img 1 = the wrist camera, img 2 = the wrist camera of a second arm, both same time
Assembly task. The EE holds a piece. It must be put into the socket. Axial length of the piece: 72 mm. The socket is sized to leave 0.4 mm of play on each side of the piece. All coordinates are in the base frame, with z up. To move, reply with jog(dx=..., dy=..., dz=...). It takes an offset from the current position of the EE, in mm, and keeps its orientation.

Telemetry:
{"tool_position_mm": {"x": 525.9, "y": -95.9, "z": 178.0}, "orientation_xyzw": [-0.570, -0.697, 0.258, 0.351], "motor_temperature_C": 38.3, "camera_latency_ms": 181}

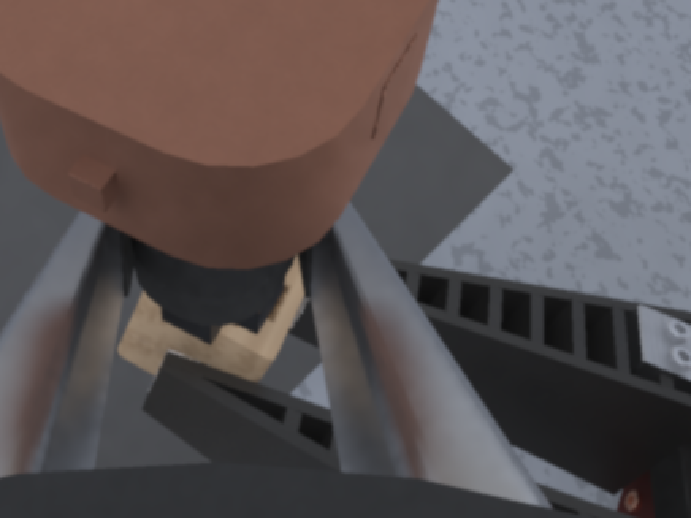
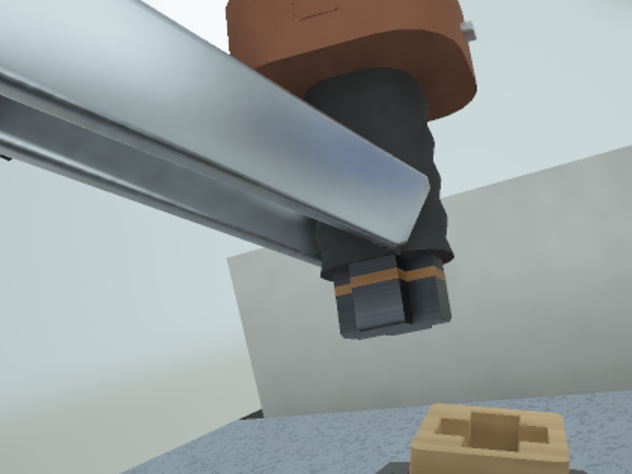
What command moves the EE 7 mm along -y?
jog(dx=0.0, dy=-7.0, dz=0.0)
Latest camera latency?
181 ms
